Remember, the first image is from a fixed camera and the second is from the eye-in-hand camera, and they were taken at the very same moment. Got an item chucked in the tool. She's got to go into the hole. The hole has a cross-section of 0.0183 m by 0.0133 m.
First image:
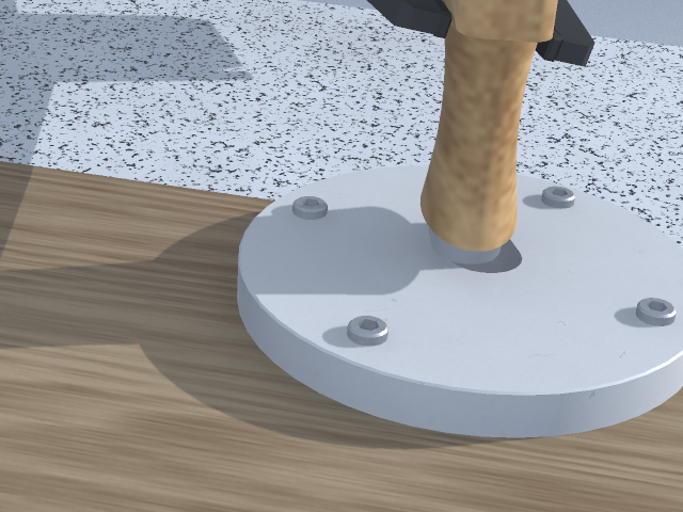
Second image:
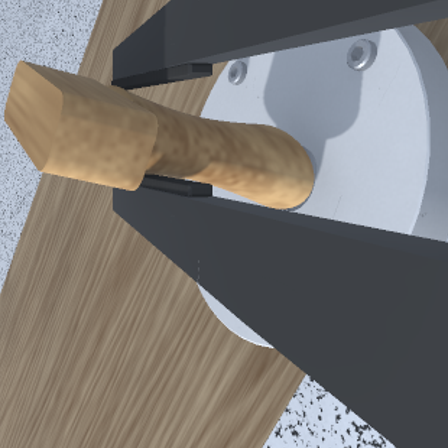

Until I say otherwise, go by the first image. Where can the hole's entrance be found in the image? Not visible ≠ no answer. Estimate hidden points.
(478,247)
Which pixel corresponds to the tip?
(464,241)
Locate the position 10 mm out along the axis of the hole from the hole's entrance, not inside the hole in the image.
(485,195)
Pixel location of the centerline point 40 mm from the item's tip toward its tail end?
(491,18)
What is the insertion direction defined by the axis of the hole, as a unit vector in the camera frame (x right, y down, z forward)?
[-0.07, 0.88, 0.46]
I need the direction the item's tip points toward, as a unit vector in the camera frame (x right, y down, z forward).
[-0.07, 0.88, 0.46]
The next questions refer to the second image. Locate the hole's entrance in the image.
(285,179)
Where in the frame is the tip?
(290,170)
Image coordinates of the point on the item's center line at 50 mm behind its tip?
(79,120)
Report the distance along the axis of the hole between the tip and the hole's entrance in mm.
0.4 mm
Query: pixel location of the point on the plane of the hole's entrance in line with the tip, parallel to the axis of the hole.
(292,170)
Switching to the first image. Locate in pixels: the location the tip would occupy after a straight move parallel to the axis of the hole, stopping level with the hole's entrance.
(463,243)
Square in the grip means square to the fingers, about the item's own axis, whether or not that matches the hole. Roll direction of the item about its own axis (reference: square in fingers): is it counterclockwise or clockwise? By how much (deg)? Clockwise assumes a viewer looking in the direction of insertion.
clockwise, 14.7 deg
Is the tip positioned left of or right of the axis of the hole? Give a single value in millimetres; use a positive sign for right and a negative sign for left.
-2.6
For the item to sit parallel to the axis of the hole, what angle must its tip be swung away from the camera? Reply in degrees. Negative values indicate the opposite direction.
0.0
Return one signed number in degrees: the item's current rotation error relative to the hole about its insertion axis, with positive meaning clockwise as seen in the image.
14.5
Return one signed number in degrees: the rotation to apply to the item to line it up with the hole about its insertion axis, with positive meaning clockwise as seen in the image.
-14.5
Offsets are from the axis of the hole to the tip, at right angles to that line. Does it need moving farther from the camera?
No.
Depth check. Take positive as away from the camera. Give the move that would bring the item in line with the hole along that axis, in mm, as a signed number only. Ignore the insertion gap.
-0.7
